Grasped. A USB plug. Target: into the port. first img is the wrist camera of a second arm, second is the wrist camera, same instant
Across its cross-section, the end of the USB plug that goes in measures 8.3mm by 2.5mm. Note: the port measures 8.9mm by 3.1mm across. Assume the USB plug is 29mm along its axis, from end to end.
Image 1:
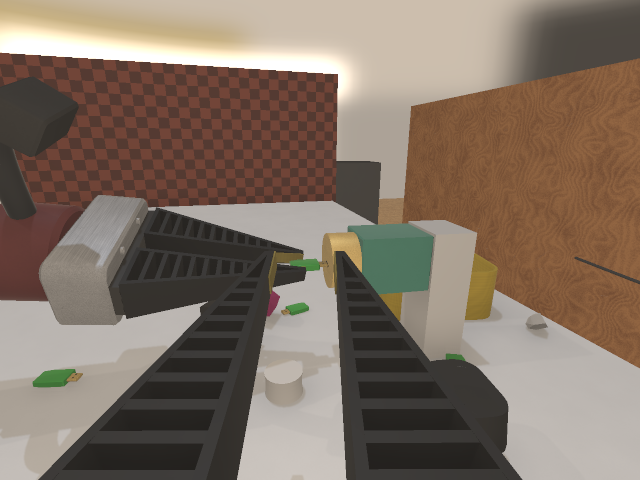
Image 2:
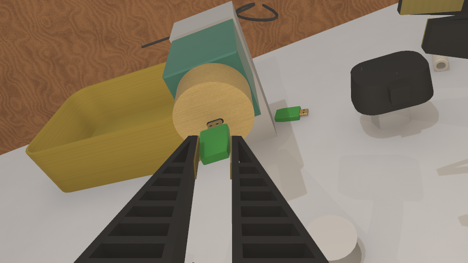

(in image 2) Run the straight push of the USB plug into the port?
Yes. It's lined up and straight, so push it straight in.

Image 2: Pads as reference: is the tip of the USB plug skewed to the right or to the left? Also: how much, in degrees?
left, 2.3°

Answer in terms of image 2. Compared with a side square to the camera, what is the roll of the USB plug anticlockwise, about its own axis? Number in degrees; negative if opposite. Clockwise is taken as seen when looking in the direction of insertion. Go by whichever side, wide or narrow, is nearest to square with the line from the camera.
21.6

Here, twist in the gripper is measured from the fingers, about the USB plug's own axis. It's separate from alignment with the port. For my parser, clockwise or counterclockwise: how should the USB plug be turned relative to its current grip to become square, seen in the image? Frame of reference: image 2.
clockwise

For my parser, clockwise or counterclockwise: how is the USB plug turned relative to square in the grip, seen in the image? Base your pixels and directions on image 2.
counterclockwise
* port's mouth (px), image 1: (327, 263)
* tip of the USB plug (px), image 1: (326, 263)
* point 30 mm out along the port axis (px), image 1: (289, 266)
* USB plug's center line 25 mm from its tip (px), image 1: (295, 265)
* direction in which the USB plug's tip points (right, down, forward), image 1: [0.98, -0.05, 0.19]
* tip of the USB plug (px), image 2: (214, 123)
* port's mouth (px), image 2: (215, 122)
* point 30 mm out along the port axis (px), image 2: (215, 159)
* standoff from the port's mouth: 0.2 mm
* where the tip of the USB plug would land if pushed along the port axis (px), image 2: (214, 122)
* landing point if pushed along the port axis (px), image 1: (327, 263)

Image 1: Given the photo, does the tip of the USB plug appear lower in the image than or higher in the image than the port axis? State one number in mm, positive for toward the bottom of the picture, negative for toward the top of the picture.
-0.1
